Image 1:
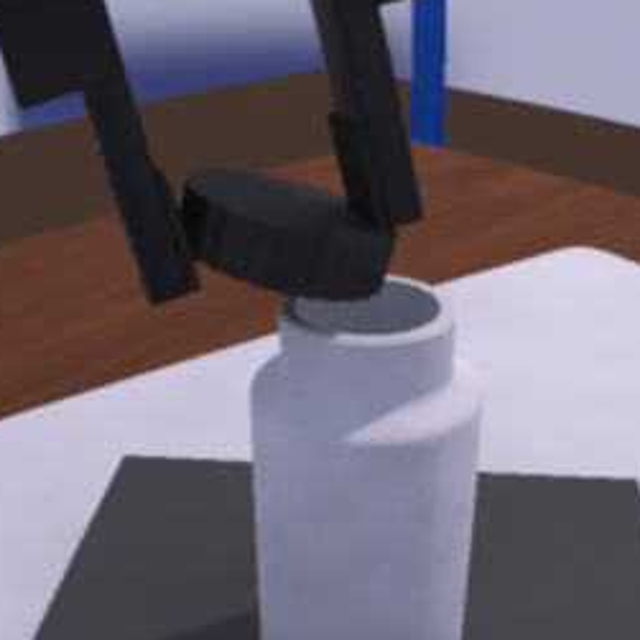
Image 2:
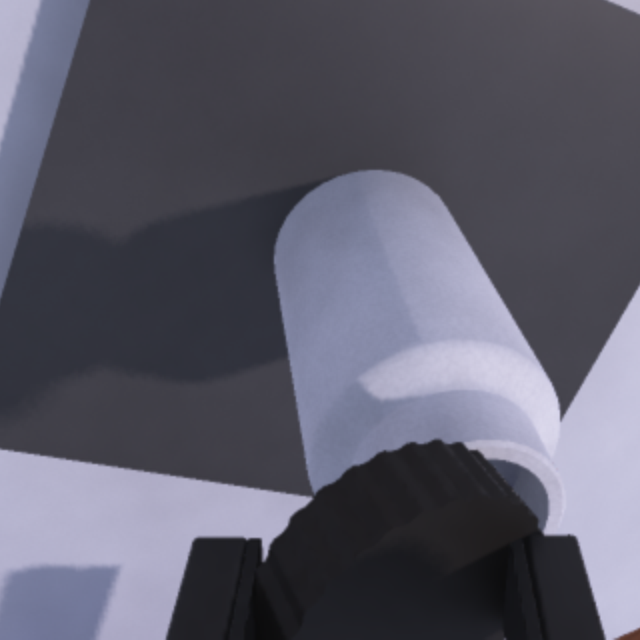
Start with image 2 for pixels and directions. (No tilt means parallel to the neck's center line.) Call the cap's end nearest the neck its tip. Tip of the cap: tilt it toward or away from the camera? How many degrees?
Away, 5°

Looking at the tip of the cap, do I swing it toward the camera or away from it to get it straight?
Away

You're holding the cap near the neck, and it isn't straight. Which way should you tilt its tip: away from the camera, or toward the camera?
away

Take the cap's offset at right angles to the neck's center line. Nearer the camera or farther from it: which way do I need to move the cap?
Farther from it.

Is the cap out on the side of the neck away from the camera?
No

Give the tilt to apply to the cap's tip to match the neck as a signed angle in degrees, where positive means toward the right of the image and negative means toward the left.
+16°

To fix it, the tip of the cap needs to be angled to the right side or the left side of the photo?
It needs to be angled to the right side.

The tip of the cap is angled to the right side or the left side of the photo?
It is angled to the left side.

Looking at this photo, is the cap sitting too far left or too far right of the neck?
It's sitting too far left.
